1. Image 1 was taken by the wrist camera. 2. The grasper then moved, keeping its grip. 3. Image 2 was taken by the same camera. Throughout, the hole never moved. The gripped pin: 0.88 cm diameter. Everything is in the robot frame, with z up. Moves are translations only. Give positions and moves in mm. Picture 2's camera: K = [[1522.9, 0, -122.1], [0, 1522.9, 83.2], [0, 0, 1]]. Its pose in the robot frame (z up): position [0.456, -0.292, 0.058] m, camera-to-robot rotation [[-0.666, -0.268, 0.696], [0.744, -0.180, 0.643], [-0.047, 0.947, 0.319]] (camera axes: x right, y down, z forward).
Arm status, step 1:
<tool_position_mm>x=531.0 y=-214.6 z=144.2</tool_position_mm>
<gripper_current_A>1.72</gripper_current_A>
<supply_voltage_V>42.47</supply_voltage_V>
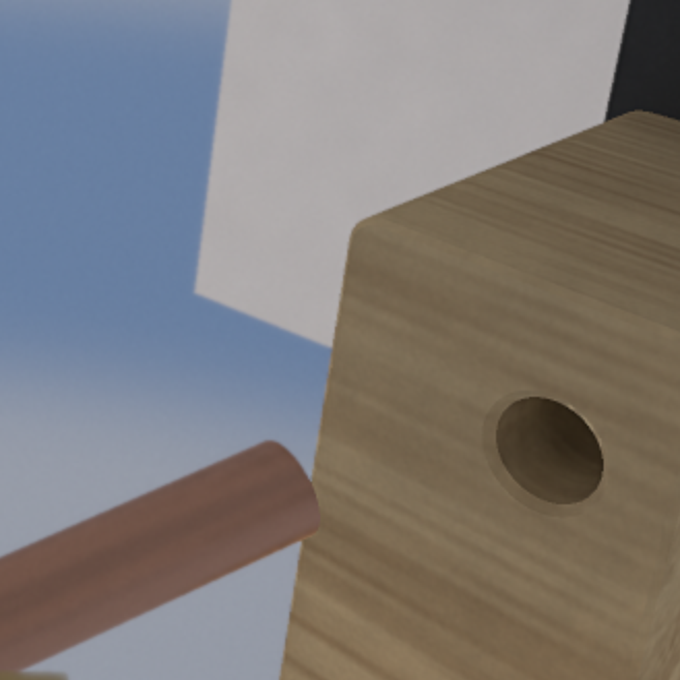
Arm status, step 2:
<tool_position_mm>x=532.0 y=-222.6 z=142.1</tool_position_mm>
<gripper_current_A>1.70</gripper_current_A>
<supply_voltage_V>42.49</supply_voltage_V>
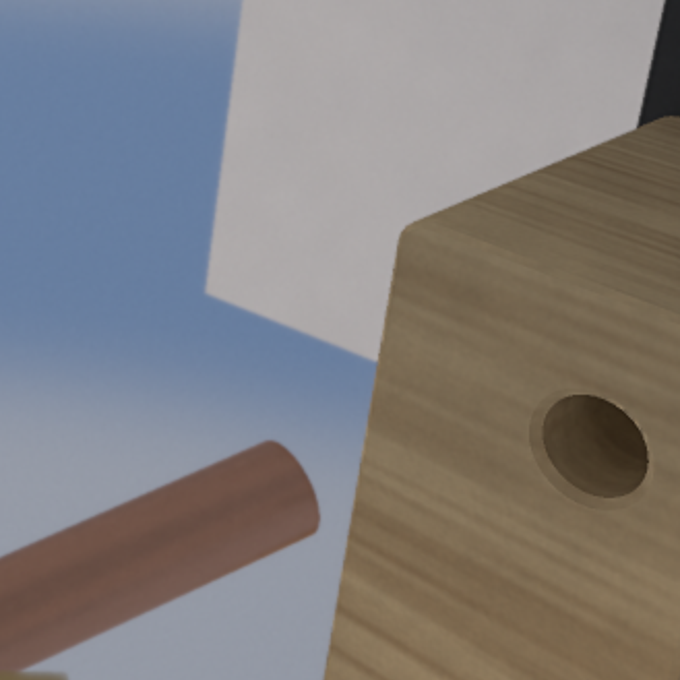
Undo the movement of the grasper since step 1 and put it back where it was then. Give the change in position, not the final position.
x=-1.0 y=8.0 z=2.1
